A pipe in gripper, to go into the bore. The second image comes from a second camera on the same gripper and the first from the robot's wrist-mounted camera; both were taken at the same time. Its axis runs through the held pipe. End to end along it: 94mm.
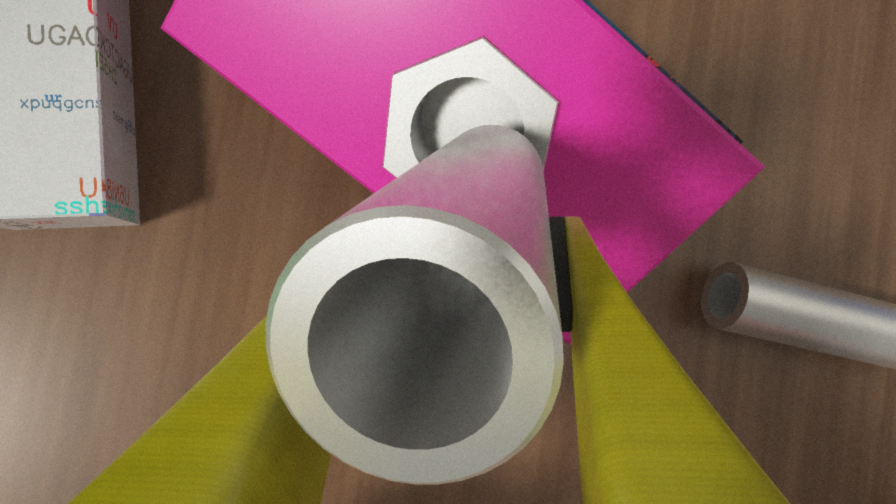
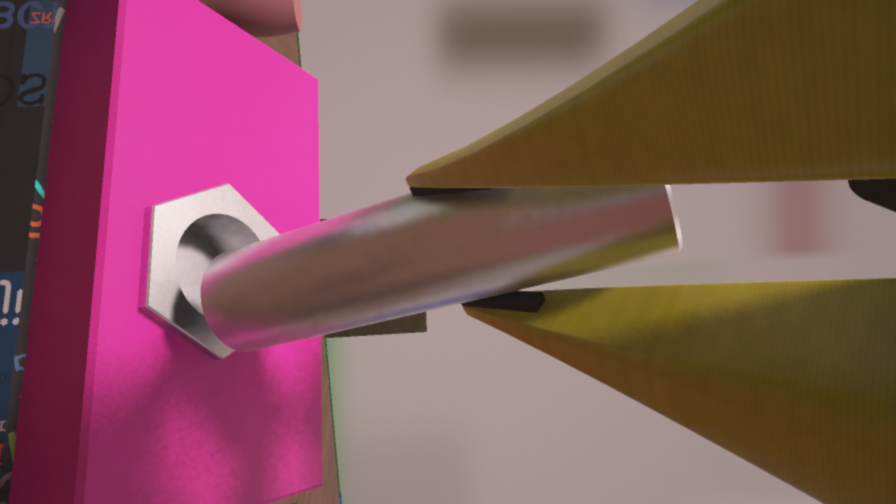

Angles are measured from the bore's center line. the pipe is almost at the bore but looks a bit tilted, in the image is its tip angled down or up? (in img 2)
its tip is angled down.
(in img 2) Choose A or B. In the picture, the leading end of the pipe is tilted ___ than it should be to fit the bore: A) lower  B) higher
A
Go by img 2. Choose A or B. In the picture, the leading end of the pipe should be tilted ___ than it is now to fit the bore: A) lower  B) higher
B
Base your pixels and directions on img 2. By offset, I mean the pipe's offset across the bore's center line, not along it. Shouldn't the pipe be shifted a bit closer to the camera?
No
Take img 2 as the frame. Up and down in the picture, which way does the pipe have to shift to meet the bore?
Up
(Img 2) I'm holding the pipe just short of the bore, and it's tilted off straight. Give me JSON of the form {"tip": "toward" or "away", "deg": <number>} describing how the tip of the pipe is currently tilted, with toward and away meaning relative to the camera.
{"tip": "toward", "deg": 7}
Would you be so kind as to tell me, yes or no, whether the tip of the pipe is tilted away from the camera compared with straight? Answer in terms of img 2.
No
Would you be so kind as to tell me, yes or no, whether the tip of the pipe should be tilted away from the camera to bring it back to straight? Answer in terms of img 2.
Yes
